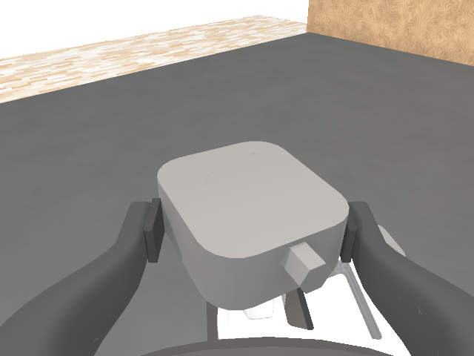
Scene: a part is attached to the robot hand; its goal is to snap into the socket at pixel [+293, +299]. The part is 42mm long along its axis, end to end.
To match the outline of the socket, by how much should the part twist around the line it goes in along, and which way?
Clockwise, 23°.
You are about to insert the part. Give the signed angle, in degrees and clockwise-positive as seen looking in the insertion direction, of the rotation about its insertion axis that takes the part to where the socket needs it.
+23°
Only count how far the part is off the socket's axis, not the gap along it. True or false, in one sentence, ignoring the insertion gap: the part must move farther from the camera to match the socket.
True, it must move farther from the camera.
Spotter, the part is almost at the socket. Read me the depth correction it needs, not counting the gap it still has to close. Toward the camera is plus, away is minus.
-4.1 mm
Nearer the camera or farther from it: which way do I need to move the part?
Farther from it.
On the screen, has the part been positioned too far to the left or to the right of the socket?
It has been positioned too far to the left.
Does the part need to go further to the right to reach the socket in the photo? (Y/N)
Y
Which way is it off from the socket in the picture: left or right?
Left
